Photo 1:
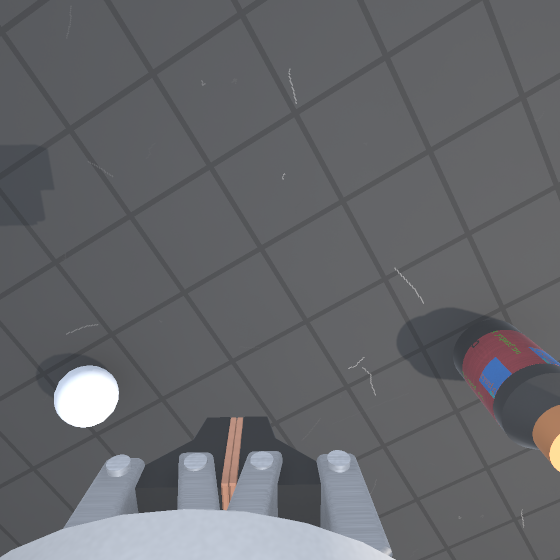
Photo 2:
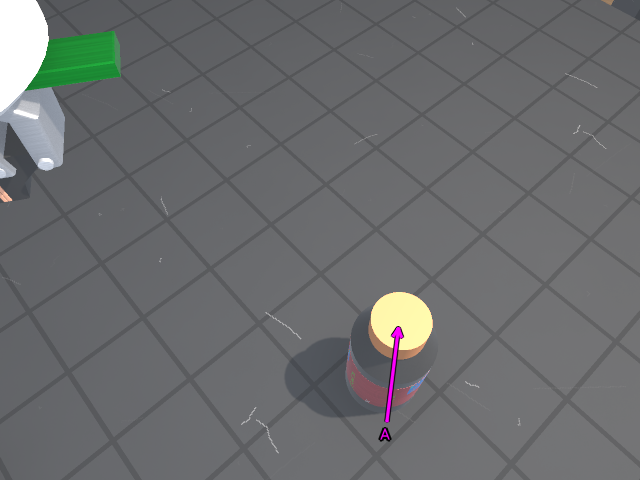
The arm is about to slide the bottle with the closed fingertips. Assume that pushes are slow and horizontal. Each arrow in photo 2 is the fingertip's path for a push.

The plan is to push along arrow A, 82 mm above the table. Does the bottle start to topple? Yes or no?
Yes
